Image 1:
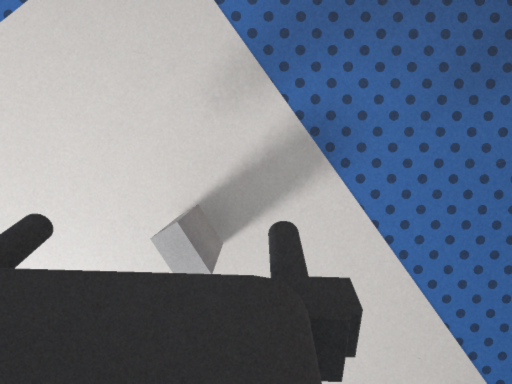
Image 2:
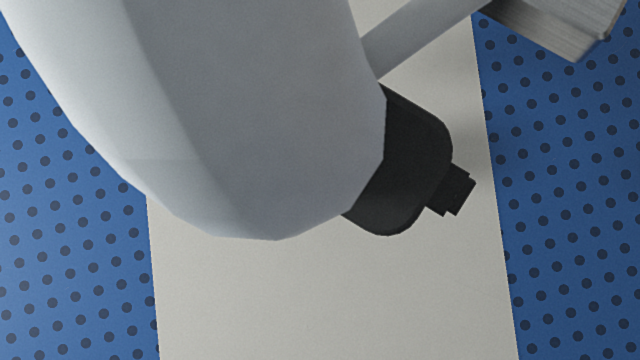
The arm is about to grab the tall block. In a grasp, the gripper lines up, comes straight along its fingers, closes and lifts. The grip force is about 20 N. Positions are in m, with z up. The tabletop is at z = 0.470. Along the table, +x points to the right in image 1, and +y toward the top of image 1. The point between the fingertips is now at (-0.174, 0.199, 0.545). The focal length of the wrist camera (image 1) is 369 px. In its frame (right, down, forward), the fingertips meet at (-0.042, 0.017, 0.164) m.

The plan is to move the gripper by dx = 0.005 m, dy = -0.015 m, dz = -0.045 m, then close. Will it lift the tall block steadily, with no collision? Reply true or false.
true
